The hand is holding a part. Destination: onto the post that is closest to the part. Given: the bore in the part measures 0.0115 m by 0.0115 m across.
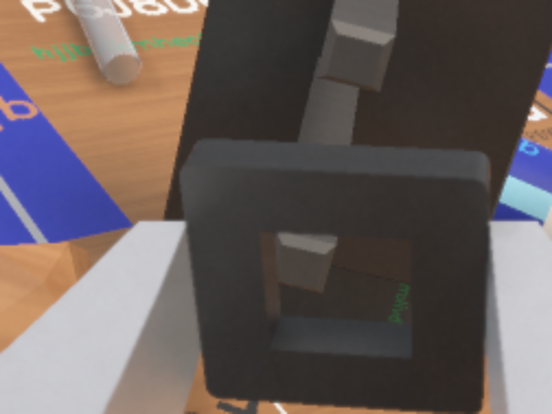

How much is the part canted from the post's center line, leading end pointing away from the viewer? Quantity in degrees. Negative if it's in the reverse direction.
-3
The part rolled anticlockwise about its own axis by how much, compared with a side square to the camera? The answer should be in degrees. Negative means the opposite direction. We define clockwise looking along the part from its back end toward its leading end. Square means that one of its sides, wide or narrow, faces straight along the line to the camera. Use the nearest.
14
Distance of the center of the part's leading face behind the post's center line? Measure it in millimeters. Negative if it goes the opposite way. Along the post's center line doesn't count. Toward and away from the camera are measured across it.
3.8
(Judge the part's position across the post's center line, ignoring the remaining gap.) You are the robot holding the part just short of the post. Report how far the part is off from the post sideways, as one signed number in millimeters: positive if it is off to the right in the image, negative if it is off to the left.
+1.9 mm
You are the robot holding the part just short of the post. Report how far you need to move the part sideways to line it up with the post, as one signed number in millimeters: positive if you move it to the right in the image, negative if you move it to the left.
-1.9 mm
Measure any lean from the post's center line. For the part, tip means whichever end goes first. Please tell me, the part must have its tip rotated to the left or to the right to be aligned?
To the left.
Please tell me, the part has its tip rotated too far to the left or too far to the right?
Too far to the right.
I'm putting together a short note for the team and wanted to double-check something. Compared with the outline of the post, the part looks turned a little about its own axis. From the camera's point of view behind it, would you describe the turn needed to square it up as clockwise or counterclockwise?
Clockwise
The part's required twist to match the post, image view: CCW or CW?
CW
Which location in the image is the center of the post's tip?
(354, 60)
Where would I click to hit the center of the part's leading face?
(346, 264)
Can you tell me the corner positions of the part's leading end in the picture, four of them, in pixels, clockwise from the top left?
(193, 135), (490, 149), (485, 380), (220, 363)
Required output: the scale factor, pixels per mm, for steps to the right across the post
9.4
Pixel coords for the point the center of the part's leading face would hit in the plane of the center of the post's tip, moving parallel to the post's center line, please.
(367, 94)
